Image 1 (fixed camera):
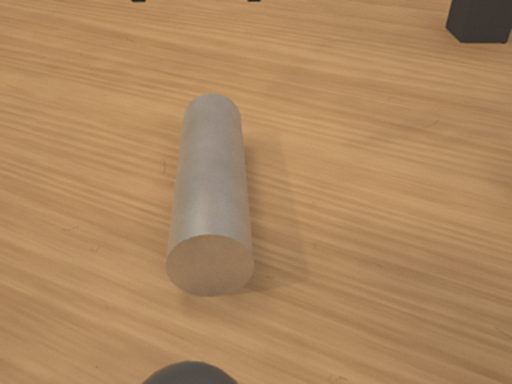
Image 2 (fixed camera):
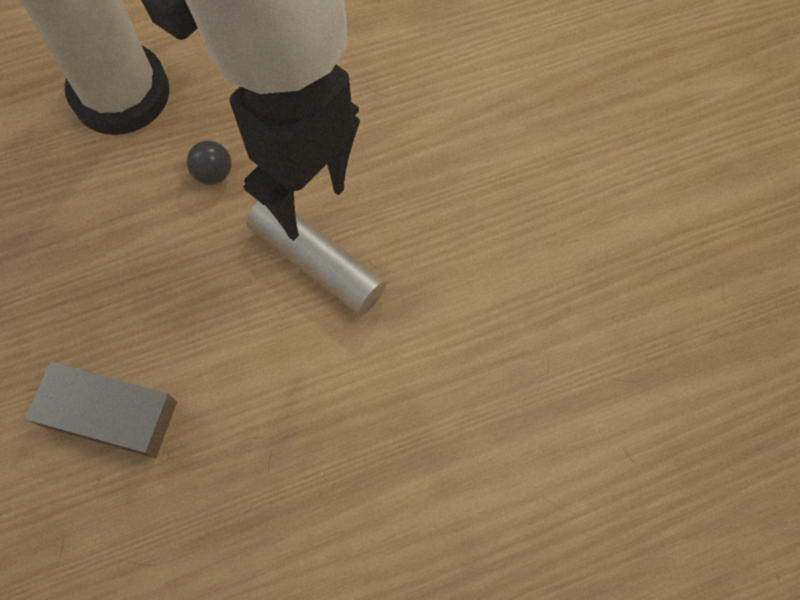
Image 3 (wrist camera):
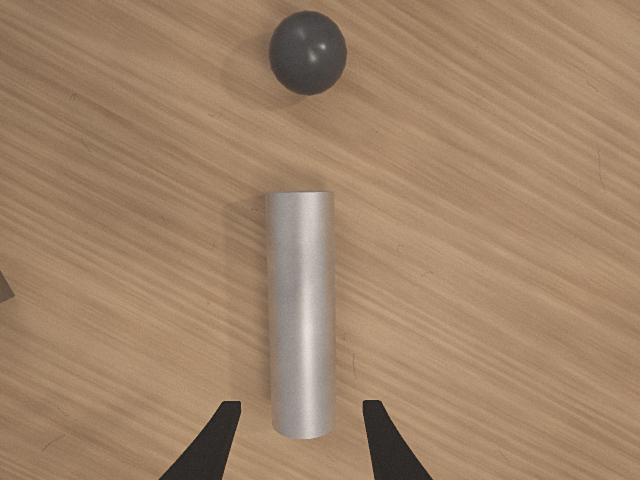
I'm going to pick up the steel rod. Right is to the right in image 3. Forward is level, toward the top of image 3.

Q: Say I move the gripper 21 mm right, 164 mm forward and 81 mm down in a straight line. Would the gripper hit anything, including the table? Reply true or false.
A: true
